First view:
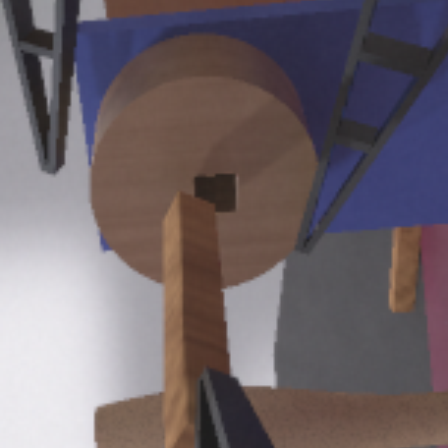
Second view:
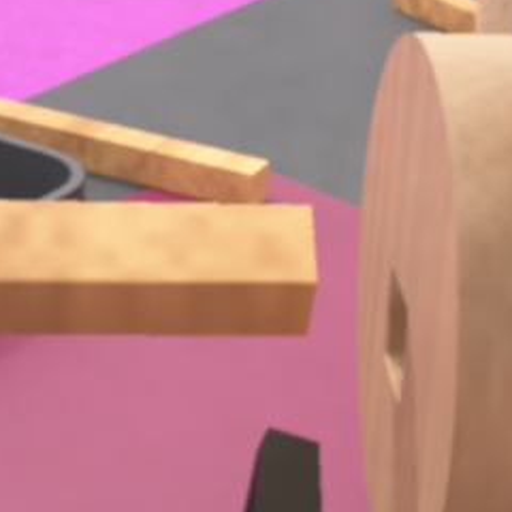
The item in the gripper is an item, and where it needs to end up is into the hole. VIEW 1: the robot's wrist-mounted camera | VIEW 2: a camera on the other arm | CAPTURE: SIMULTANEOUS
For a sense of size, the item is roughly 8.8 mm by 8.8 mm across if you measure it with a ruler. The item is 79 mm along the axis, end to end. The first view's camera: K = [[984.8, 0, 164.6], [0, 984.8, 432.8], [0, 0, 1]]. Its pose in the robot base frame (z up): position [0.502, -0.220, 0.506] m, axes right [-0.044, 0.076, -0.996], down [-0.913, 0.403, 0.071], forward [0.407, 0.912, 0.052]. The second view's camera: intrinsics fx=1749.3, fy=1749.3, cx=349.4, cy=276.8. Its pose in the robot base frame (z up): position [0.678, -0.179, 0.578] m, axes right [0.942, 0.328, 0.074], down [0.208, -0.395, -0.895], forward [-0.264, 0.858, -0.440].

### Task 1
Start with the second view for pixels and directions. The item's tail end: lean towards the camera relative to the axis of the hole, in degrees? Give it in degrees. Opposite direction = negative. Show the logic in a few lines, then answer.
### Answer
If it were straight, the item would be seen about 83° from end-on
It's seen about 83° from end-on
Its tail end leans 83 - 83 = 0°
Final answer: 0

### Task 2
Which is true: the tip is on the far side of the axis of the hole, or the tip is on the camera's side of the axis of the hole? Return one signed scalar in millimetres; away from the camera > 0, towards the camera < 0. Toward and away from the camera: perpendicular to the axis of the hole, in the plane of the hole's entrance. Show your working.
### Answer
The second view: tip at (308, 271), hole at (395, 334)
The first view: tip at (188, 214), hole at (216, 194)
Let g be the gap along the axis, d the offset away from the second view's camera, and s the offset downward in the second view
s ≈ -5.8 mm
In the second view it looks 7.9 mm out along the axis: 0.98 g + 0.17 d = 7.9
In the first view it looks 3.6 mm out along the axis: 0.44 g + 0.81 d - 0.38 s = 3.6
Solving: g = 8.6 mm, d = -2.9 mm
Final answer: -2.9

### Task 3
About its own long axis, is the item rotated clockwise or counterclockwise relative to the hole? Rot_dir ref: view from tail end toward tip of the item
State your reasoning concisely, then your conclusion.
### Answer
Across its tip, its midline runs from (305, 232) to (311, 311)
Matched to the hole, that would run from (303, 250) to (314, 293)
So it's rolled about 29° clockwise
Final answer: Clockwise
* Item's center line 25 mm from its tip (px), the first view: (191, 273)
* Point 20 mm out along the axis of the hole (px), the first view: (221, 237)
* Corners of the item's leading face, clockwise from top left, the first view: (178, 190), (215, 205), (198, 238), (162, 224)
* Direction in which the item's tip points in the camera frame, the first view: [-0.01, -0.63, 0.77]
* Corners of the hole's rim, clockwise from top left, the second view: (392, 268), (407, 313), (398, 402), (384, 353)
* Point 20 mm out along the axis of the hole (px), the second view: (180, 333)
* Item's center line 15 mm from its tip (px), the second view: (142, 269)
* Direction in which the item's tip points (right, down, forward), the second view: [0.99, 0.01, 0.15]
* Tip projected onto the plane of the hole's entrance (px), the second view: (401, 272)
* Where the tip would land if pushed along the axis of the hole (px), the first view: (187, 197)

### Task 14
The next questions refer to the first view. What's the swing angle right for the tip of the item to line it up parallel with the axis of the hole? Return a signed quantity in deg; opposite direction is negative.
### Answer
0
